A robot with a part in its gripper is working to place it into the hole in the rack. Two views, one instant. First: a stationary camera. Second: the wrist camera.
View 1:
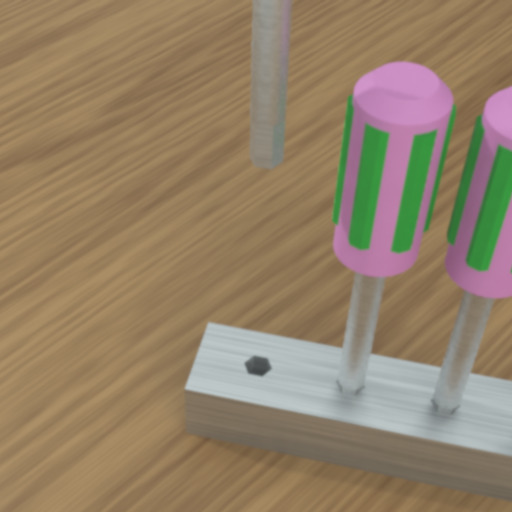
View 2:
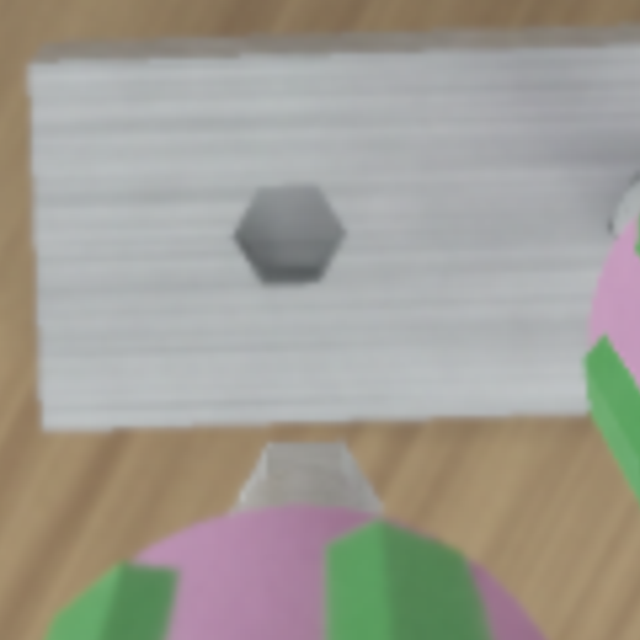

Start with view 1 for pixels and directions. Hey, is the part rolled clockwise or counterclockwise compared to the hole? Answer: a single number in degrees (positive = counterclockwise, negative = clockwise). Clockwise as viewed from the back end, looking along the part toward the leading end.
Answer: 0
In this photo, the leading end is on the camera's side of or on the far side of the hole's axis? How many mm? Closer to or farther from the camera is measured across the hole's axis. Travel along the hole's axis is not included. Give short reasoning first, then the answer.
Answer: Leading end at (266, 160), hole at (258, 365)
Gap along the axis ≈ 66.1 mm
Pushed straight in, it lands at (253, 377)
Its miss has a component of 12.1 px towards the camera
Scale that way ≈ 3.09 px/mm
Offset = 12.1 / 3.09 = 3.9 mm
Answer: Camera's side, 3.9 mm
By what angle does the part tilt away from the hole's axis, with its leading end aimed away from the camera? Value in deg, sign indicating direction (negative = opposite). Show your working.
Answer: Leading end at (266, 160)
30 mm back along its center line: (272, 13)
If it were straight, that would be at (274, 16)
The difference has a component of 3.2 px away from the camera
At about 3.14 px/mm, that's 3.2 / 3.14 = 1.0 mm
Its back end leans asin(1.0 / 30) = 2° that way, so its leading end points towards the camera
Answer: -2
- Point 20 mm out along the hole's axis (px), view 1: (261, 310)
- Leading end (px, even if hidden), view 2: (307, 504)
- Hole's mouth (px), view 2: (289, 234)
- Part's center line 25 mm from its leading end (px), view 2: (305, 611)
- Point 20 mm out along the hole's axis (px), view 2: (294, 278)
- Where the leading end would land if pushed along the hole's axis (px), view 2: (288, 298)
